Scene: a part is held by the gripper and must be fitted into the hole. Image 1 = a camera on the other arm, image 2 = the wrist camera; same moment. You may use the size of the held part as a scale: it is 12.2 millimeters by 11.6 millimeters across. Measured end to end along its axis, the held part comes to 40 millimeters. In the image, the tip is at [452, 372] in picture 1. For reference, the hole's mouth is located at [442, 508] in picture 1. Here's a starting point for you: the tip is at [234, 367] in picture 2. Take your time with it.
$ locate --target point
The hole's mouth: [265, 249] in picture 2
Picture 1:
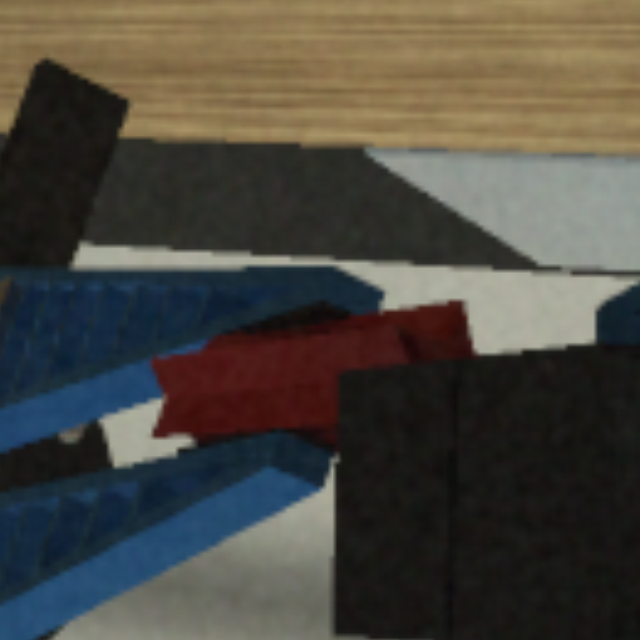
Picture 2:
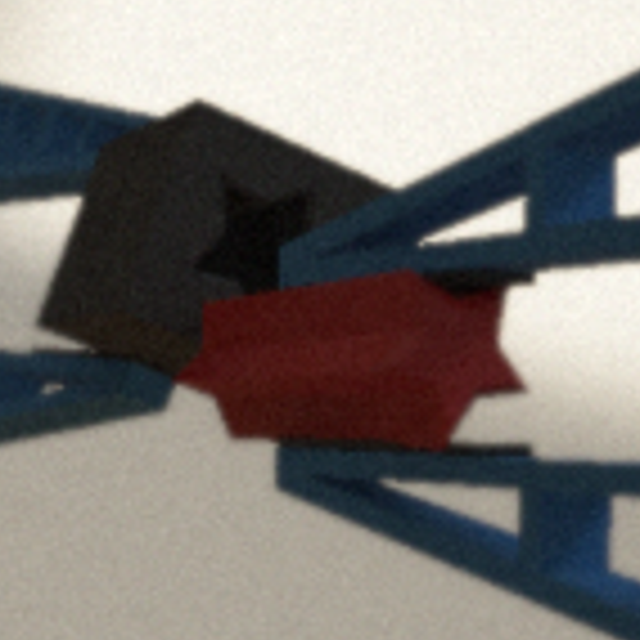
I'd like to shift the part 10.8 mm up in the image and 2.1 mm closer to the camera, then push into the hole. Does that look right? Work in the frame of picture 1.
Not yet. That move goes the wrong way. Turn the part 3° counterclockwise, as seen from its back end. Shift the part 10.8 mm down in the image and 2.1 mm closer to the camera. Then guide it straight in.
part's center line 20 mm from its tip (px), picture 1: [310, 387]
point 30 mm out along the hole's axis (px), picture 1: [238, 511]
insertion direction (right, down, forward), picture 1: [0.63, -0.02, -0.78]
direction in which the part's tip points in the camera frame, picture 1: [0.63, -0.02, -0.78]
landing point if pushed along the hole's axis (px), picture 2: [233, 367]
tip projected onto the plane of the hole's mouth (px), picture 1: [454, 372]
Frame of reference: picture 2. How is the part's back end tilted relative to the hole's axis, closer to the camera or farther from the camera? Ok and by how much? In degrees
0°
